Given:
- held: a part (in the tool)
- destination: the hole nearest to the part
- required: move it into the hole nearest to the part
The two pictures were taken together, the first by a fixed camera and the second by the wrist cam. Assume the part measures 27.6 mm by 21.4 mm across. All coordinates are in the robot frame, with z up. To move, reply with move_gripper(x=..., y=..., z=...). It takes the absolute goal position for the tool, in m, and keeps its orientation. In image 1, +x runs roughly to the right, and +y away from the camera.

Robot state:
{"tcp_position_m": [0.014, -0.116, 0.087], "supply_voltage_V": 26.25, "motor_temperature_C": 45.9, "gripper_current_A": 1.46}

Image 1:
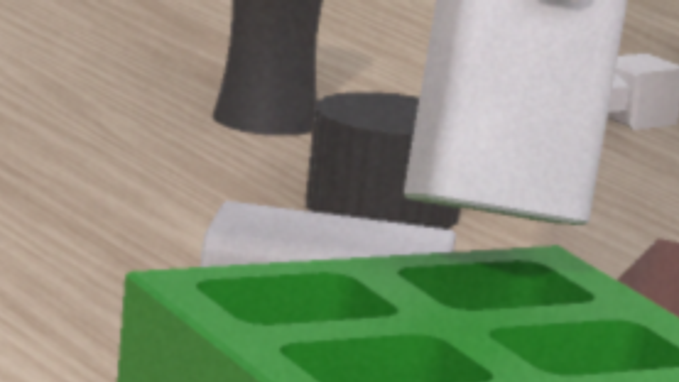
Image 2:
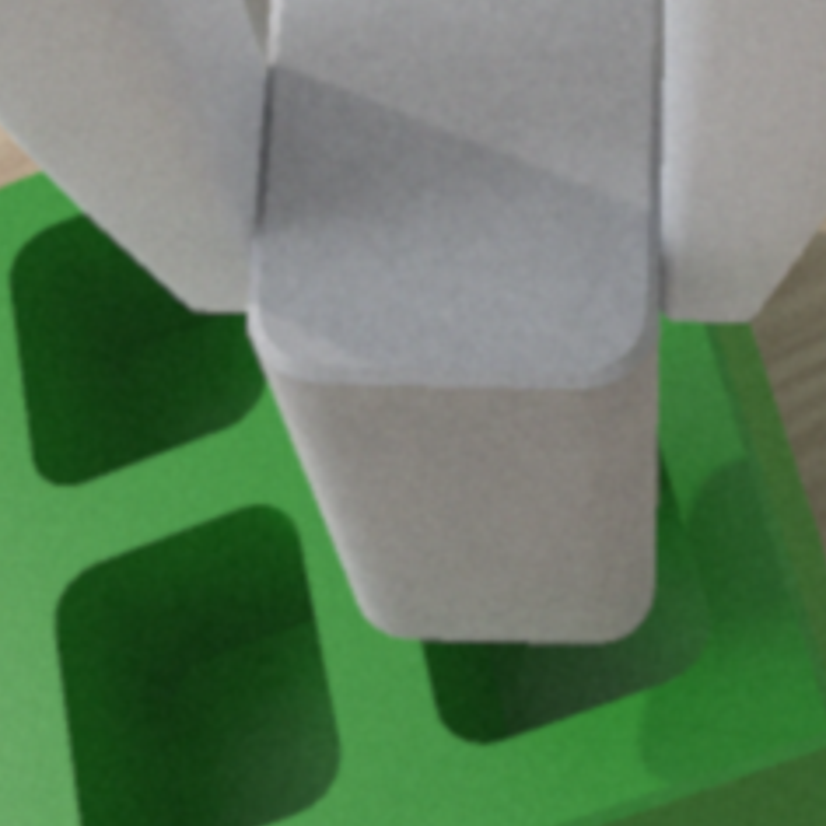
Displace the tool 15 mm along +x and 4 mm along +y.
move_gripper(x=0.029, y=-0.112, z=0.087)
